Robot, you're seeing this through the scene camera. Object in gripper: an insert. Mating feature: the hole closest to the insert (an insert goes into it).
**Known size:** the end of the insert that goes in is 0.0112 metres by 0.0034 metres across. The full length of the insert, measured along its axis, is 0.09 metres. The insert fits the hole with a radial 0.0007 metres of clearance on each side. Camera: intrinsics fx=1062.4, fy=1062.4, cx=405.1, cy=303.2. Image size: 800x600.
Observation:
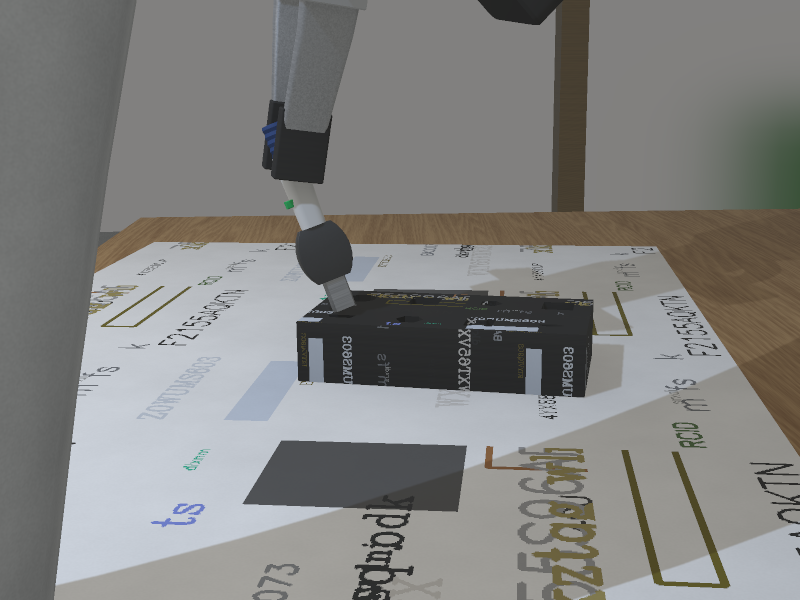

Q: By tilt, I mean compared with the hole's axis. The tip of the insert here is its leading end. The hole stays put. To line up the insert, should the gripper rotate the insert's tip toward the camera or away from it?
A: Rotate the tip 7° away from the camera.

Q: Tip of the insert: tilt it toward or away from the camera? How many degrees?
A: Away, 7°

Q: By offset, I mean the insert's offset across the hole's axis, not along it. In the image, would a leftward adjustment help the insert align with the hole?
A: Yes

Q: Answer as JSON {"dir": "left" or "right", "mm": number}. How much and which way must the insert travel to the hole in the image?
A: {"dir": "left", "mm": 2.1}

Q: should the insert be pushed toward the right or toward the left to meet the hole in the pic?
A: toward the left

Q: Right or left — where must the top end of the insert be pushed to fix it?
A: It must be pushed to the right.

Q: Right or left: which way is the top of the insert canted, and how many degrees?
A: Left, 19 degrees

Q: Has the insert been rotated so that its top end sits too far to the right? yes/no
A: no
